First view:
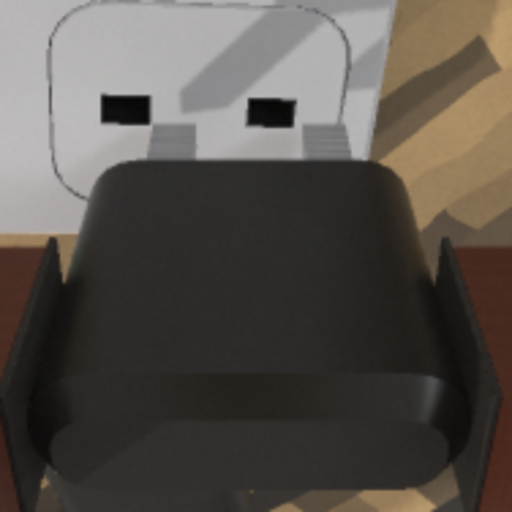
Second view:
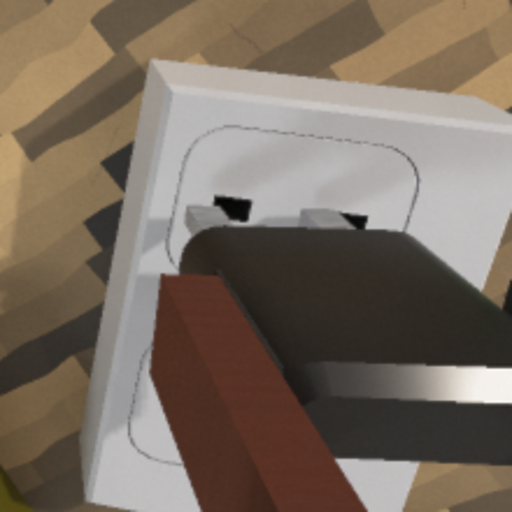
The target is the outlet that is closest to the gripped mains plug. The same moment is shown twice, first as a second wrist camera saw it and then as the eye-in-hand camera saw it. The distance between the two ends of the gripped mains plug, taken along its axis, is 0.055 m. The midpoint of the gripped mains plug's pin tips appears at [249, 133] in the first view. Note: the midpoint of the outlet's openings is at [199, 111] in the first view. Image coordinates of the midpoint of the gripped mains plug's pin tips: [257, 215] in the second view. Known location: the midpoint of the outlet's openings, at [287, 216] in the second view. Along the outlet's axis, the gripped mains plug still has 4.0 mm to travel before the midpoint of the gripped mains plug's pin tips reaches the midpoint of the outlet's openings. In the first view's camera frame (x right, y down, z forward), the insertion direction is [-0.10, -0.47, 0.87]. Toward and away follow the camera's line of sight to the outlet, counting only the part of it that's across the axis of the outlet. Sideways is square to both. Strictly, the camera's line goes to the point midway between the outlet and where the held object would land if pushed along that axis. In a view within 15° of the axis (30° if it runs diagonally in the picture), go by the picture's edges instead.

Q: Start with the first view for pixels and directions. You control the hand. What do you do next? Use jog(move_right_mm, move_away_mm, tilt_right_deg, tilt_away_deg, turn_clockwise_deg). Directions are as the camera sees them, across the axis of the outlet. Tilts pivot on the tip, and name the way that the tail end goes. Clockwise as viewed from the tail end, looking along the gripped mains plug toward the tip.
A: jog(-7.0, -2.6, 5, 1, 5)
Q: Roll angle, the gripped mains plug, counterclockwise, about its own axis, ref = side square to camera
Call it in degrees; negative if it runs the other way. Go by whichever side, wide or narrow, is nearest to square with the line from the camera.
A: 0.0
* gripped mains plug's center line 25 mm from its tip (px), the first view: [249, 242]
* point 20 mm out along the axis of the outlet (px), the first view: [205, 190]
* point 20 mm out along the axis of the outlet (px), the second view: [328, 270]
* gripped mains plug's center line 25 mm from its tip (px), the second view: [320, 289]
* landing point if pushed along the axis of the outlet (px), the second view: [251, 205]
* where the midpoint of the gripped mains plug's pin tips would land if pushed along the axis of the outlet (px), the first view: [246, 119]
